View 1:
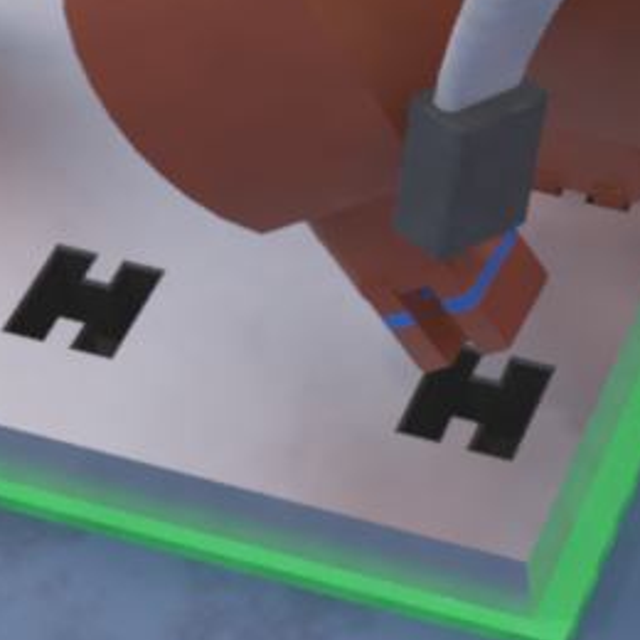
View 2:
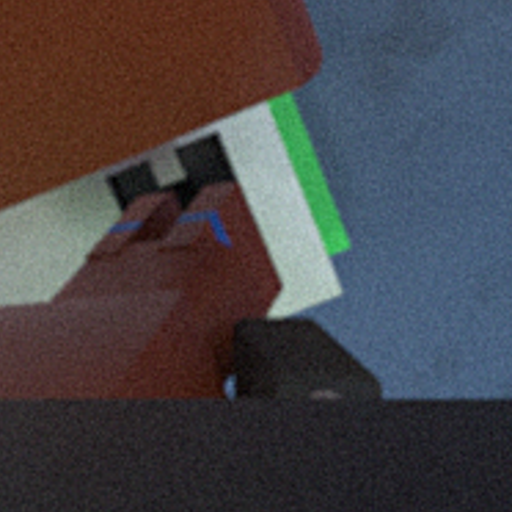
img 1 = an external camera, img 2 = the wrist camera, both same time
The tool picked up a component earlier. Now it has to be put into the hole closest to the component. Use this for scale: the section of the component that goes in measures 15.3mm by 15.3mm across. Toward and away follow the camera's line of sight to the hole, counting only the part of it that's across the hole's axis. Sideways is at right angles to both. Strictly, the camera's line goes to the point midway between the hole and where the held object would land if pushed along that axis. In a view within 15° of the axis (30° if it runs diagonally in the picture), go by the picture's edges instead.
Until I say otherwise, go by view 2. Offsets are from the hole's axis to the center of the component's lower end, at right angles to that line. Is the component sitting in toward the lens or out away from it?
in
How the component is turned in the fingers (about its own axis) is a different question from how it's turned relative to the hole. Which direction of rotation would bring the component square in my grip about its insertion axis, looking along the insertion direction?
Clockwise
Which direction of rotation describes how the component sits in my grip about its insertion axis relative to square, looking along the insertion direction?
Counterclockwise
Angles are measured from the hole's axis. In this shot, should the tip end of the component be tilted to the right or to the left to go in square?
It should be tilted to the left.
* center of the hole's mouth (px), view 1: x=476, y=398
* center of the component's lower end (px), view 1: x=487, y=325
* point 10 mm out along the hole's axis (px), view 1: x=470, y=353
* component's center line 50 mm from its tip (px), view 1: x=276, y=38
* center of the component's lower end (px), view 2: x=211, y=238
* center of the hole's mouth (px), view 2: x=182, y=204
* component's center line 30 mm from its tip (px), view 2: x=103, y=381
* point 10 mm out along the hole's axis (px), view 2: x=195, y=238
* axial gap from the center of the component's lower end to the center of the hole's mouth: 14.5 mm
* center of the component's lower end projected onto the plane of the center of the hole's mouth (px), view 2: x=191, y=188
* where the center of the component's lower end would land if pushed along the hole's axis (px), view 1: x=494, y=392
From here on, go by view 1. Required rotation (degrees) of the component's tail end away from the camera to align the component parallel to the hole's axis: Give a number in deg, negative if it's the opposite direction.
-23
